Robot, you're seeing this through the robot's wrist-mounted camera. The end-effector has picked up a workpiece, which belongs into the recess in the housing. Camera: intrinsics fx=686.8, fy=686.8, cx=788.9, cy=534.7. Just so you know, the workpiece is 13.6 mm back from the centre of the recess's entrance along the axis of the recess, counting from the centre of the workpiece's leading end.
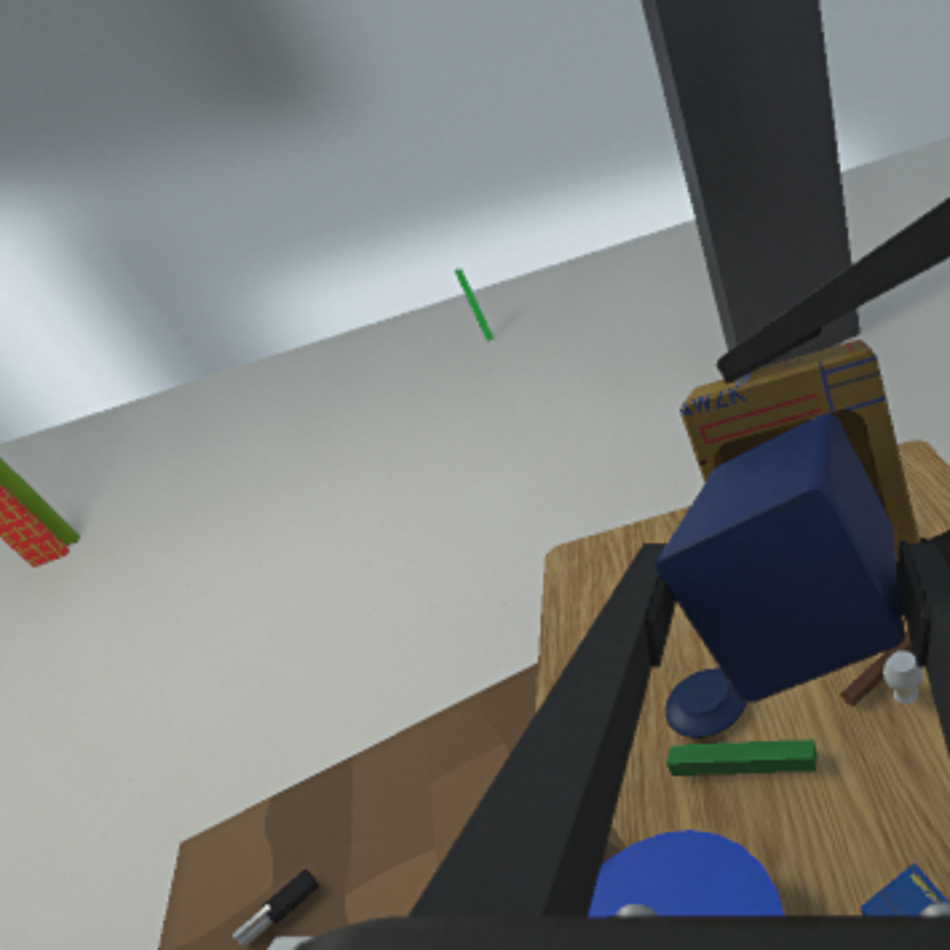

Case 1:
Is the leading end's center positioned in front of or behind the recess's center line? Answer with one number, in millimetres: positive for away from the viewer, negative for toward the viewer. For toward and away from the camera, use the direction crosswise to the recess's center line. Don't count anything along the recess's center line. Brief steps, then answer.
Leading end at (802, 502), recess at (804, 498)
Gap along the axis ≈ 13.6 mm
Pushed straight in, it lands at (801, 489)
Its miss has a component of 9.4 px toward the viewer
Scale that way ≈ 2.75 px/mm
Offset = 9.4 / 2.75 = 3.4 mm
Answer: -3.4
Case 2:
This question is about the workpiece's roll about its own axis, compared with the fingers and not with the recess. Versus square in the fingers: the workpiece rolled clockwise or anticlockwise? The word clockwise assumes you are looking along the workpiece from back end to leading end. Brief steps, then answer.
Across its leading end, its midline runs from (743, 529) to (863, 473)
Square in the fingers, that would run from (735, 500) to (869, 504)
So it's rolled about 28° anticlockwise
Answer: anticlockwise
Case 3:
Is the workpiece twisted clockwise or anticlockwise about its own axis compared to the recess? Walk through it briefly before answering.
Across its leading end, its midline runs from (743, 529) to (863, 473)
Matched to the recess, that would run from (738, 517) to (868, 486)
So it's rolled about 12° anticlockwise
Answer: anticlockwise
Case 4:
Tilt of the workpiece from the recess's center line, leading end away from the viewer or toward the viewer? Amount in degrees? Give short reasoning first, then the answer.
If it were straight, the workpiece would be seen about 19° from end-on
It's seen about 21° from end-on
Its back end leans 21 - 19 = 2° away from the viewer, so its leading end points toward the viewer
Answer: toward, 2 degrees
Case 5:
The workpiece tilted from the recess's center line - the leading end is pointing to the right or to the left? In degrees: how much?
right, 5 degrees
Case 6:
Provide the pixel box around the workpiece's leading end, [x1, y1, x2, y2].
[710, 412, 892, 582]
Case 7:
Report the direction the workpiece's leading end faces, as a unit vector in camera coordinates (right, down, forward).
[0.09, -0.39, 0.91]
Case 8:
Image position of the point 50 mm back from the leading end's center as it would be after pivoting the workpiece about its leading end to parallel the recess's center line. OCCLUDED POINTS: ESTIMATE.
(805, 566)
